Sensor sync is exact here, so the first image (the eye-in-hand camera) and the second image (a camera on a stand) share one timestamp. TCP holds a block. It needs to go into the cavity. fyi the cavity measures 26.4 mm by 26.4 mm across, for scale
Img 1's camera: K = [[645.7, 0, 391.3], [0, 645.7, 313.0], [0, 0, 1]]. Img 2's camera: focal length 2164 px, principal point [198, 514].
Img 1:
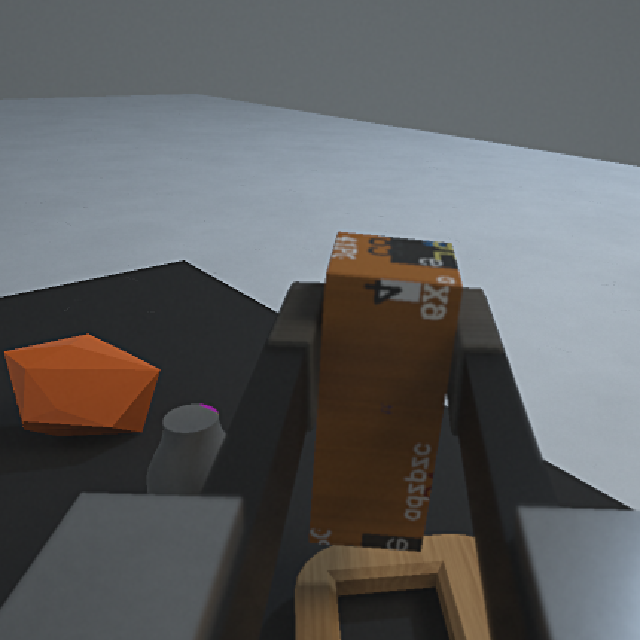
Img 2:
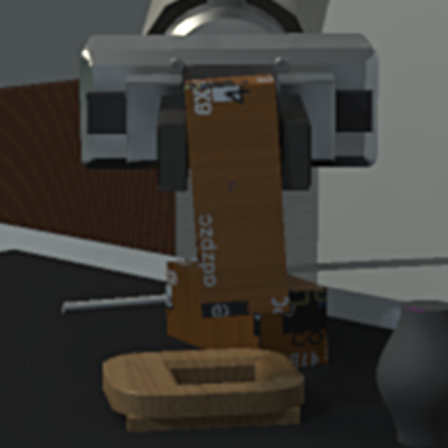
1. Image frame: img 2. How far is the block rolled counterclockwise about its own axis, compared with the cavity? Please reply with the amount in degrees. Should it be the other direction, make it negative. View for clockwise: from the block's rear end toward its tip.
-9
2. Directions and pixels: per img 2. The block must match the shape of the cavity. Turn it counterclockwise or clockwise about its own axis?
Counterclockwise
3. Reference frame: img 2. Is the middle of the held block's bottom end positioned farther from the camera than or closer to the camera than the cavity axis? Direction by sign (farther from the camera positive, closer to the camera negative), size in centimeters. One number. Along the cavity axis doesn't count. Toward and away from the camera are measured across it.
-1.1
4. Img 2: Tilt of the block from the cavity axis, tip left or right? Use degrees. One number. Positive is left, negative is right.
-4
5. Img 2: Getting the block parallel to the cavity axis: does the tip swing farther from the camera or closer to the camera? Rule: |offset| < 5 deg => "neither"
neither
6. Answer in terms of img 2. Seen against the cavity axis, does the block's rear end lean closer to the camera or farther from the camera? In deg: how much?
1 deg farther
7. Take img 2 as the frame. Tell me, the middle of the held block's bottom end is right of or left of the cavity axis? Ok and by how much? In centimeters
0.8 cm right
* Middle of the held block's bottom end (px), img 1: [367, 509]
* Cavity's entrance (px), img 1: [394, 612]
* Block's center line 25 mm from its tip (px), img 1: [376, 422]
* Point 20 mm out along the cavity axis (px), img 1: [398, 547]
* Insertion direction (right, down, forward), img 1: [-0.03, 0.92, 0.39]
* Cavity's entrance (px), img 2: [219, 370]
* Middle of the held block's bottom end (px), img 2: [244, 307]
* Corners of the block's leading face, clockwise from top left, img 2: [201, 302], [286, 296], [289, 312], [201, 318]
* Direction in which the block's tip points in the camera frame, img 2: [0.08, 0.96, 0.28]
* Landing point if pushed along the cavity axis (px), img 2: [244, 379]
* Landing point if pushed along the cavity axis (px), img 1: [365, 577]
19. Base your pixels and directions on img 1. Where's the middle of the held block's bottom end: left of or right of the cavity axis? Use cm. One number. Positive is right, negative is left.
-0.7
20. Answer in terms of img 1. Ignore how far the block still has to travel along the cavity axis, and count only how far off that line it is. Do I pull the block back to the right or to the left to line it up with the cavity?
right
